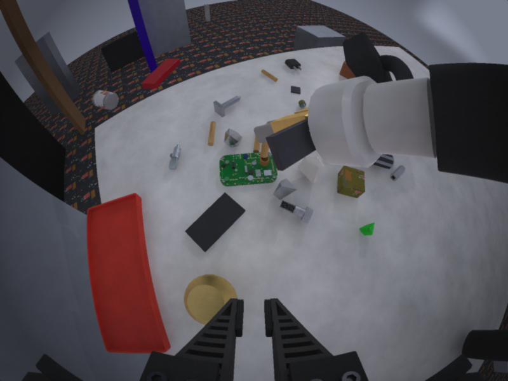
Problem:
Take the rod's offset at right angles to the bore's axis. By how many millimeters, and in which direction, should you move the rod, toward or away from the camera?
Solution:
14.8 mm away from the camera
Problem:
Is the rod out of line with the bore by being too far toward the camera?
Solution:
Yes
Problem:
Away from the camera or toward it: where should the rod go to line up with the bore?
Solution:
Away from it
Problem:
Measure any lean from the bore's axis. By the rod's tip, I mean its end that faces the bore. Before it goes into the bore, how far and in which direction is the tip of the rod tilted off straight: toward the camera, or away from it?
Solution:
8° toward the camera
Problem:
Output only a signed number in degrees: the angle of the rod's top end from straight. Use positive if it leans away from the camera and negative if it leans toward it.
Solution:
8
